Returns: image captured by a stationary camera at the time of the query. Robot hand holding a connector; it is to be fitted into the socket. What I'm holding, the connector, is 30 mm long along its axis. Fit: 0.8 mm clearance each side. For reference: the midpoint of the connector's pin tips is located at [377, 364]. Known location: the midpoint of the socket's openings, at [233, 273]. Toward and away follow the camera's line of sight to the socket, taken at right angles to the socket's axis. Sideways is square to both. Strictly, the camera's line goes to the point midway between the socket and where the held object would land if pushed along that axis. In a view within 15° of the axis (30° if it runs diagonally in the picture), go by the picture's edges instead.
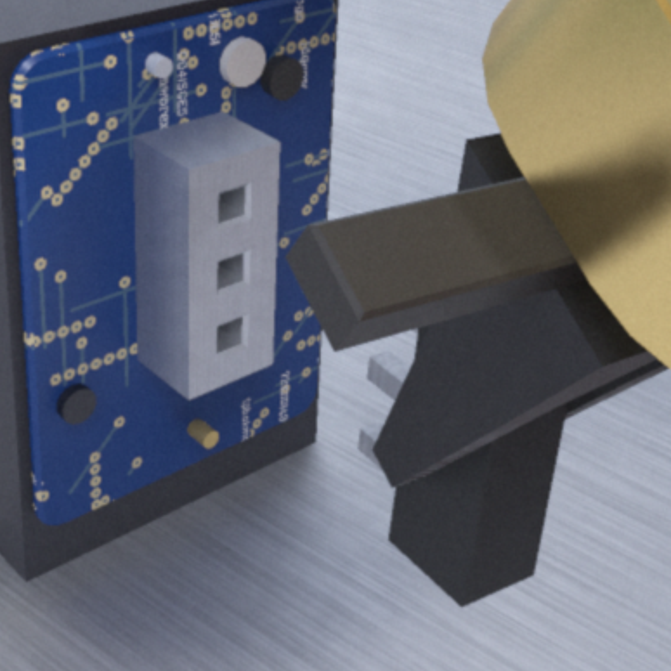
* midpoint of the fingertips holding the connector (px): [447, 447]
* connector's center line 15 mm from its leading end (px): [445, 417]
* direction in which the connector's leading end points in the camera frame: [-0.58, -0.38, 0.72]
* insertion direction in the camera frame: [-0.66, -0.36, 0.67]
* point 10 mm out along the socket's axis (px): [272, 298]
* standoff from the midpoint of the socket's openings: 35 mm
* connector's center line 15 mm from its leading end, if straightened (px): [453, 413]
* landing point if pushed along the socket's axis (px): [229, 267]
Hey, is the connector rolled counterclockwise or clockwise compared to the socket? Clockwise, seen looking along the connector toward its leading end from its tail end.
clockwise
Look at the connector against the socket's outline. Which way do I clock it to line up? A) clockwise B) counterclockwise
B
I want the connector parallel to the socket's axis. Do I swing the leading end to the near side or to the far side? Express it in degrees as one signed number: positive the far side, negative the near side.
-4
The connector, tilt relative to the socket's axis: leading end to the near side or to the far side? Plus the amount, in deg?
4° to the far side
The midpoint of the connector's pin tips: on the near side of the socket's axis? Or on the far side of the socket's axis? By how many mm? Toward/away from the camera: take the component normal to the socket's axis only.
2 mm to the near side
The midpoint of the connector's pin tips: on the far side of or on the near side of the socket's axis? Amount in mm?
2 mm to the near side
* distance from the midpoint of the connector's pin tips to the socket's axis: 2 mm
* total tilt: 5°
